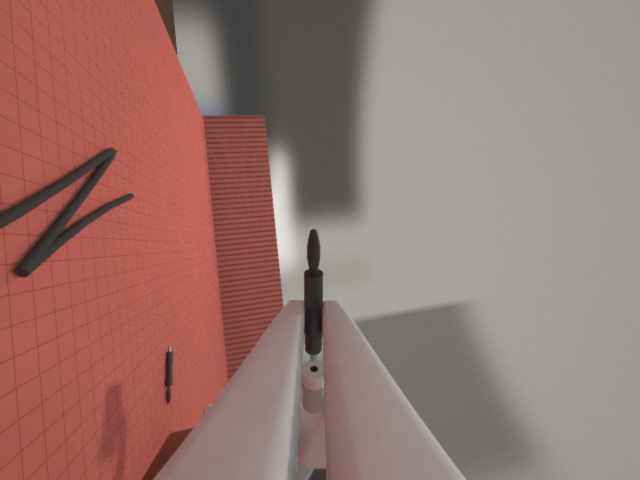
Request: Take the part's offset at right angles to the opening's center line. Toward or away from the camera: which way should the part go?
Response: Toward the camera
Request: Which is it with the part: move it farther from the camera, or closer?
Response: Move it closer to the camera, 1 mm.
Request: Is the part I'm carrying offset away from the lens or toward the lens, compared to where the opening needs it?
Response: It's offset away from the lens.
